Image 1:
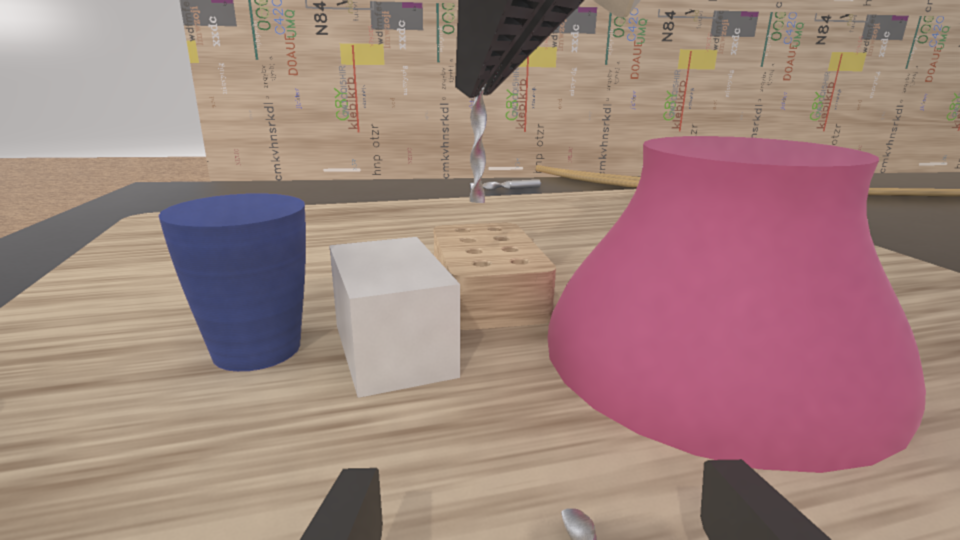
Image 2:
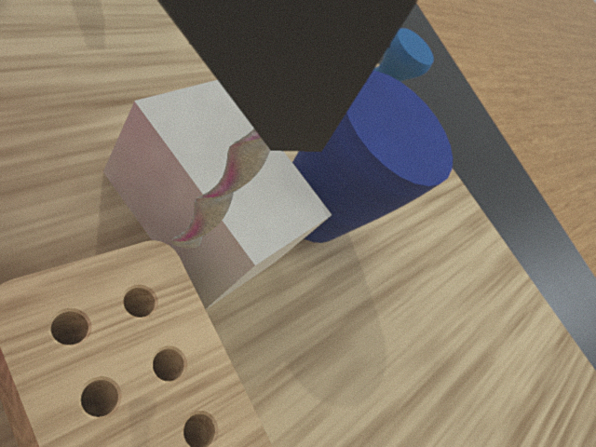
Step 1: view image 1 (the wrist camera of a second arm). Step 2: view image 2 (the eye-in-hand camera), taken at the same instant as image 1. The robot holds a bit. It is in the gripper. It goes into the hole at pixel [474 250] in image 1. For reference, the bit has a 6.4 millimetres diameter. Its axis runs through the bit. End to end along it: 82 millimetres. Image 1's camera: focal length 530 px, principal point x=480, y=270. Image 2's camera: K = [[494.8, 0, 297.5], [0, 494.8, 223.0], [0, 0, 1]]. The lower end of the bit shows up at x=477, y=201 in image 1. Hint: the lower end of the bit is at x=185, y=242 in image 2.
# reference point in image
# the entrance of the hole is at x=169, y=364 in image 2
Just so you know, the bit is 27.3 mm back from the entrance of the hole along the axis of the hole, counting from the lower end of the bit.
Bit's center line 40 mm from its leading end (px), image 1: x=478, y=98
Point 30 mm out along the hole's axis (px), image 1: x=475, y=185
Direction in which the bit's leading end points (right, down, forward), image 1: [-0.02, 0.92, 0.40]
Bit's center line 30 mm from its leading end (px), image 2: x=247, y=154
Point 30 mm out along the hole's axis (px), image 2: x=221, y=323
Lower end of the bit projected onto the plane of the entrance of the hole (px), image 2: x=146, y=290
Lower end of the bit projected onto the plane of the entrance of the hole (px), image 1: x=476, y=265
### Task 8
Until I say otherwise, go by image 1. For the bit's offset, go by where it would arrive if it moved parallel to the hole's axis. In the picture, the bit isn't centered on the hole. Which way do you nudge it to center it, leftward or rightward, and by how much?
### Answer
Leftward, 1 mm
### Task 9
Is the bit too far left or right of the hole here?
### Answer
right
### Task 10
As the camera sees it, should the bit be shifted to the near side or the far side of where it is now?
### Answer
the far side
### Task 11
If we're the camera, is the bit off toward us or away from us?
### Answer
toward us
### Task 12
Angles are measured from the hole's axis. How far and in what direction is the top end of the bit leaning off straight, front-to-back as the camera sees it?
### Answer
2.9° toward the camera
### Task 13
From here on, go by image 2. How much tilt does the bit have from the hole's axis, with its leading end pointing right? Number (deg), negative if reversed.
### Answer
1.5
